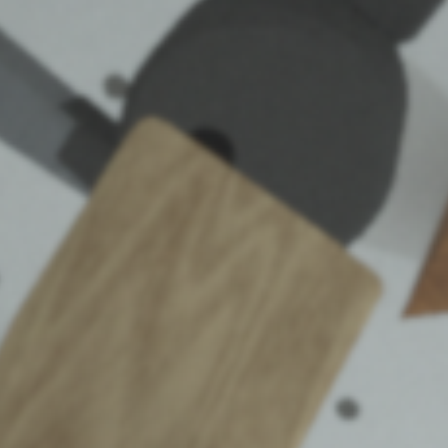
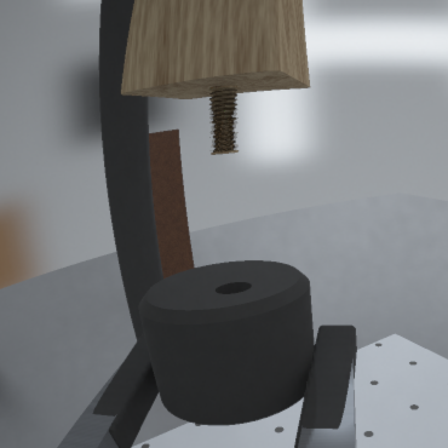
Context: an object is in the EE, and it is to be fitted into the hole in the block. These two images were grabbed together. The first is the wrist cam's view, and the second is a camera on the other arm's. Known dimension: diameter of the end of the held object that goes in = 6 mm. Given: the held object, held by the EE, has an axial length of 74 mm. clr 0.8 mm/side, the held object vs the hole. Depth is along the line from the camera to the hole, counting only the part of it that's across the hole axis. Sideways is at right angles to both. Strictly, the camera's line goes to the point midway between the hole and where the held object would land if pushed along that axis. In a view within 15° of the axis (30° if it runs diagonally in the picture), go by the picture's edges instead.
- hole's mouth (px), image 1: (206, 154)
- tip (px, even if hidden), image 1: (219, 252)
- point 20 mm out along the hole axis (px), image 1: (175, 211)
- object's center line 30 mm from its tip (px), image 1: (152, 379)
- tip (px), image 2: (224, 153)
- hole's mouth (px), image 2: (233, 287)
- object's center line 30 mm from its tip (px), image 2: (224, 11)
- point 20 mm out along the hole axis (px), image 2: (223, 187)
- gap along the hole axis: 26.5 mm
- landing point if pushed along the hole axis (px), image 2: (235, 278)
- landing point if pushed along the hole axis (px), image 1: (254, 171)
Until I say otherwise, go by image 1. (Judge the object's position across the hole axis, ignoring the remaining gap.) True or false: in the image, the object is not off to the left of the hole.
True
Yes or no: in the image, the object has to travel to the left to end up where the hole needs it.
Yes
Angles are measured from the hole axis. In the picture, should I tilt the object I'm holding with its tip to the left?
Yes
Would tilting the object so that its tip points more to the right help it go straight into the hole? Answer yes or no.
no
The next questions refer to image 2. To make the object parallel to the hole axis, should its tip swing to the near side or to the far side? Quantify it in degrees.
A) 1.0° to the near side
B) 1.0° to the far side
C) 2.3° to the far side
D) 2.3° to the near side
D
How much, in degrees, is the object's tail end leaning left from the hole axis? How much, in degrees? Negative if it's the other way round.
-0.6
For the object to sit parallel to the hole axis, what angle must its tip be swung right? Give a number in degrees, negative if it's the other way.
+0.6
